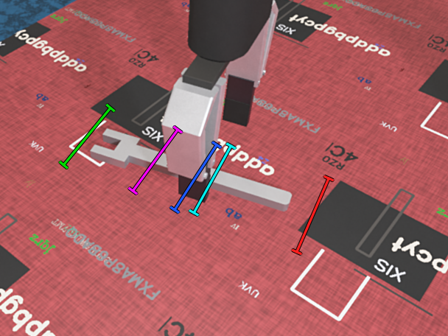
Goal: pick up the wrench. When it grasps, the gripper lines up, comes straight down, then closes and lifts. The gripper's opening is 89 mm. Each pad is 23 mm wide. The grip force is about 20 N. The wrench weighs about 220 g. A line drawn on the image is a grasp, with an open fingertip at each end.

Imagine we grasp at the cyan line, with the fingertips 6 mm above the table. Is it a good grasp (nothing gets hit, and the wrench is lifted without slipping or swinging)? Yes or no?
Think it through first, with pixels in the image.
Open fingertips: [193, 212] and [231, 146]
Way in: clear.
The fingers overlap it by 3 mm from their tips.
Width at the pads: 15 mm
Once gripped, the pads press on it head-on.
Weight: about 220 g
Center of mass: [180, 168], 31 mm horizontally from the middle of where it's gripped
The pads can hold that.
Answer: Yes
